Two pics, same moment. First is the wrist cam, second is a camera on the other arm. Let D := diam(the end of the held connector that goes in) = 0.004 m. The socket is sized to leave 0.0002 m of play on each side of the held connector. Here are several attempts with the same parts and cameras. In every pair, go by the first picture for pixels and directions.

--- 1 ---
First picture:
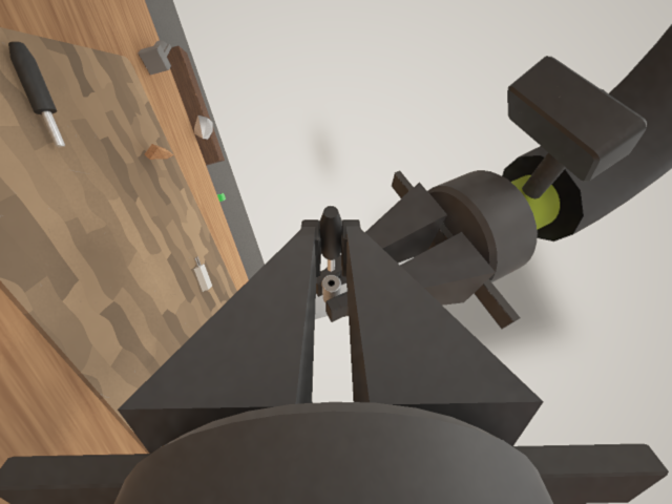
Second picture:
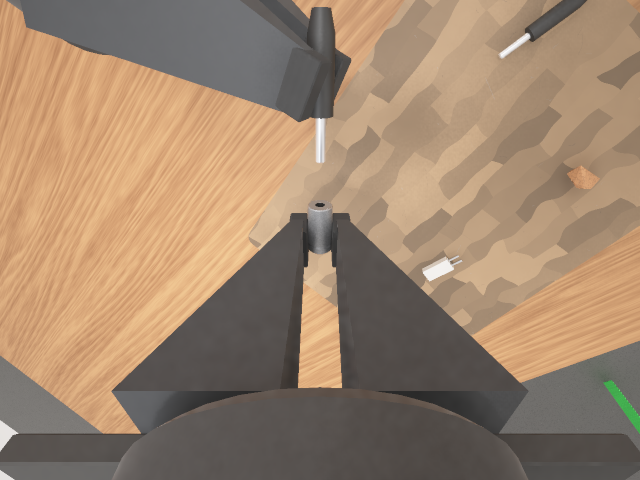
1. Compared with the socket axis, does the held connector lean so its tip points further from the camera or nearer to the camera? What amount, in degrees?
0°
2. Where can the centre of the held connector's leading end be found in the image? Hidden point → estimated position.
(330, 268)
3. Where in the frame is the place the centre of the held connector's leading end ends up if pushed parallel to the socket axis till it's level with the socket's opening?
(331, 283)
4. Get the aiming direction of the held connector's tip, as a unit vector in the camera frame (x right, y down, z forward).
[-0.01, 0.50, 0.86]

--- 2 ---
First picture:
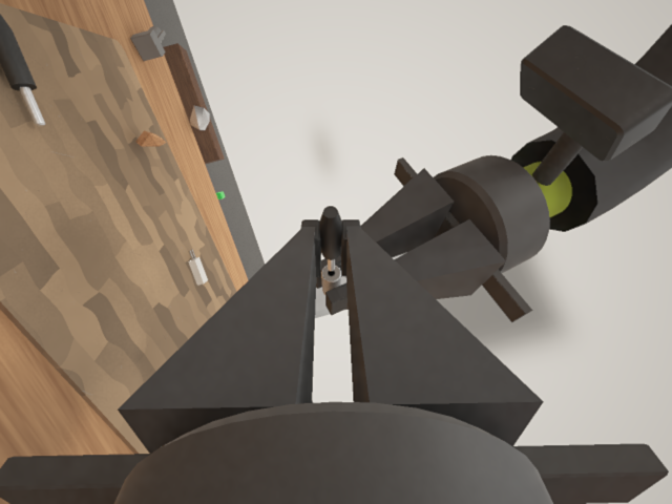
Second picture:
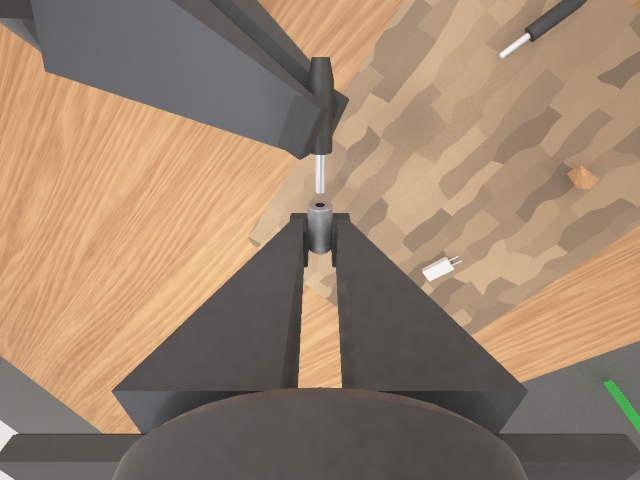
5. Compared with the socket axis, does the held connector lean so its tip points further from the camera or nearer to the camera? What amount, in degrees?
0°
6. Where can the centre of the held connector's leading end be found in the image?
(331, 268)
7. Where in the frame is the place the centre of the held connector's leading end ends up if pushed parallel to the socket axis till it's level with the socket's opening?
(331, 273)
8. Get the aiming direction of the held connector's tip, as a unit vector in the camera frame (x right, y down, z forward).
[-0.01, 0.50, 0.87]

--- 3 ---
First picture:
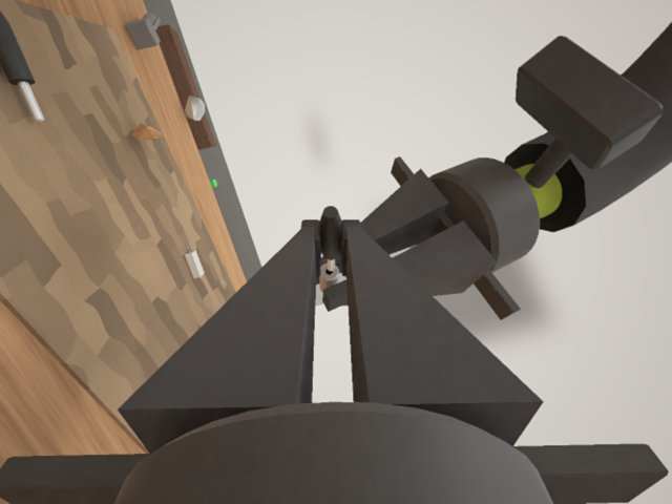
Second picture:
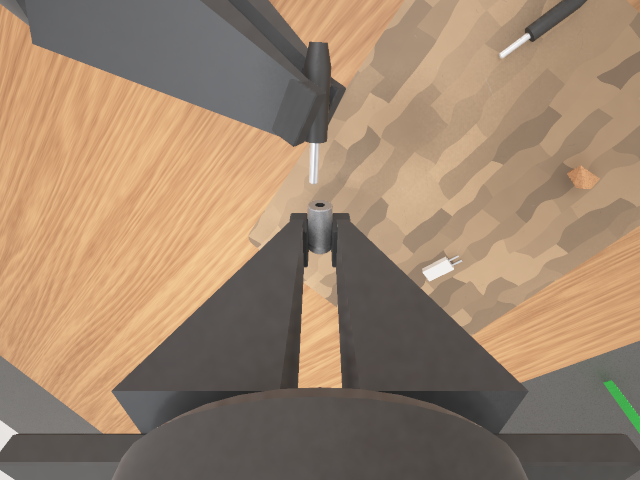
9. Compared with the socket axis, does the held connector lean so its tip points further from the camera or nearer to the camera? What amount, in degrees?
2° nearer
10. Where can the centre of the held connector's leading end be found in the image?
(331, 268)
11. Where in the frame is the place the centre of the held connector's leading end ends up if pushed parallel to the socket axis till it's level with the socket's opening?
(330, 275)
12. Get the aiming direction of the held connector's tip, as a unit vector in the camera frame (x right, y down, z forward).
[-0.01, 0.50, 0.87]

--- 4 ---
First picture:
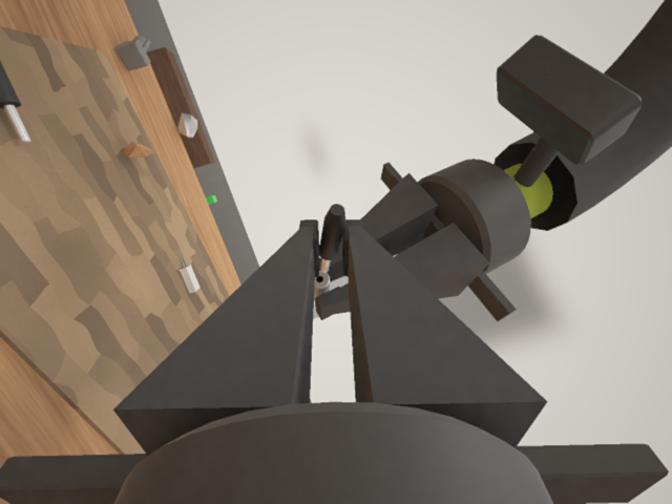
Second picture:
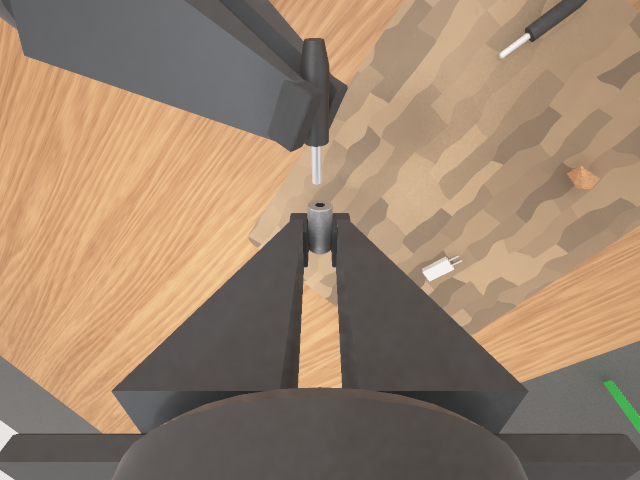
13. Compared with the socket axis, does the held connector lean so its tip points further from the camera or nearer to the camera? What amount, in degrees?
2° nearer
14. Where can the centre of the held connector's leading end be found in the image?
(324, 270)
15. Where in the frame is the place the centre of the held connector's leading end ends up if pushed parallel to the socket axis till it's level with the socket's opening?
(324, 279)
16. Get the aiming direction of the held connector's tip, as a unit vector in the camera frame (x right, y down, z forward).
[-0.14, 0.54, 0.83]

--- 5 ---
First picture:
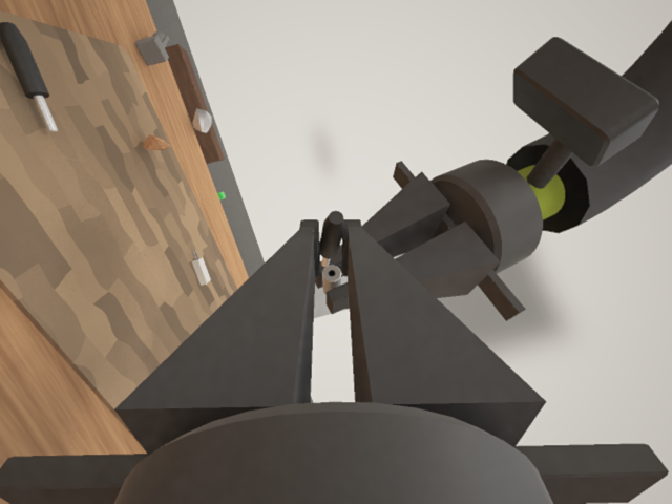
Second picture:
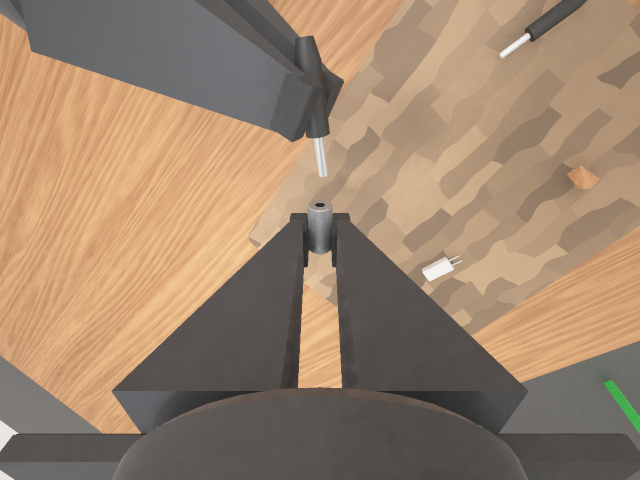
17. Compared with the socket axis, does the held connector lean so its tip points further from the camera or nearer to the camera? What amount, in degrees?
6° further
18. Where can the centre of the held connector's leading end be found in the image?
(325, 263)
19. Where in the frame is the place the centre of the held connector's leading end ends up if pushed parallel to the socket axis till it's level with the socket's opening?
(325, 273)
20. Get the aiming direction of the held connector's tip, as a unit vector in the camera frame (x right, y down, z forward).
[-0.12, 0.40, 0.91]
